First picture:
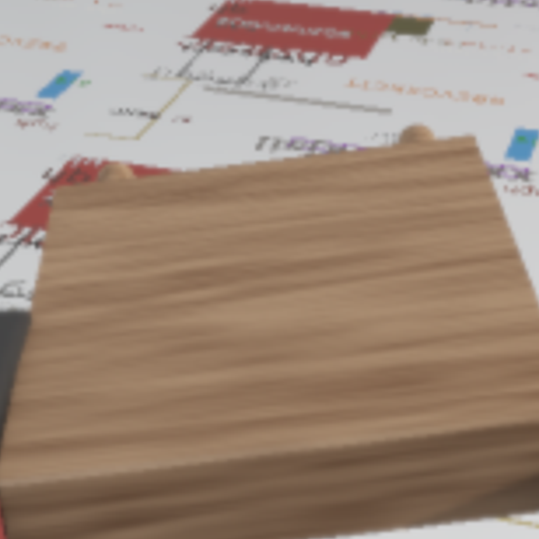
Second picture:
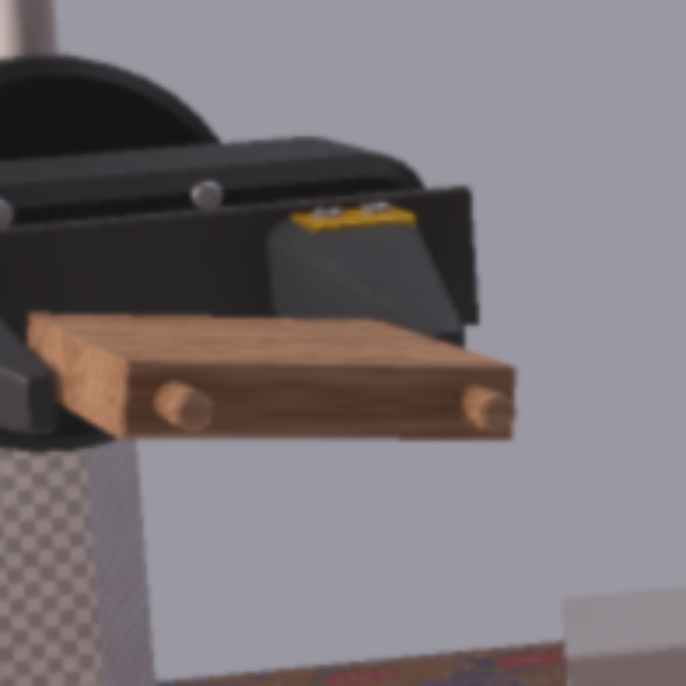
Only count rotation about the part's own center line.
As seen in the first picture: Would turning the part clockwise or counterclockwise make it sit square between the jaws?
Clockwise

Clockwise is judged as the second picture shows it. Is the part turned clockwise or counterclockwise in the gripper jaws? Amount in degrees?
Clockwise, 8 deg
